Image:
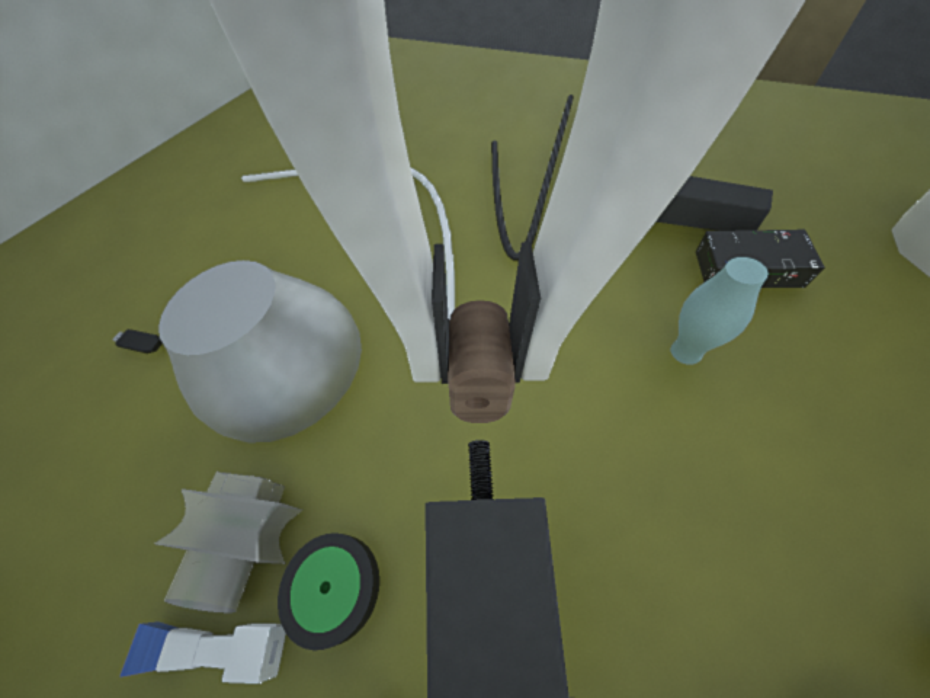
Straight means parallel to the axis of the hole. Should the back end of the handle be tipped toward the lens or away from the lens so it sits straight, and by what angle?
Toward the lens, 3°
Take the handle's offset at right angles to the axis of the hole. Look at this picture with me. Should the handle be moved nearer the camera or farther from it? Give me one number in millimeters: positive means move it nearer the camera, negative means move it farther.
+3.1 mm
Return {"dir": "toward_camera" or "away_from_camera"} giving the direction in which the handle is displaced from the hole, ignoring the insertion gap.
{"dir": "away_from_camera"}
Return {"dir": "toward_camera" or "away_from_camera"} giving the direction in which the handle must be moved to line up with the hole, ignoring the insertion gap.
{"dir": "toward_camera"}
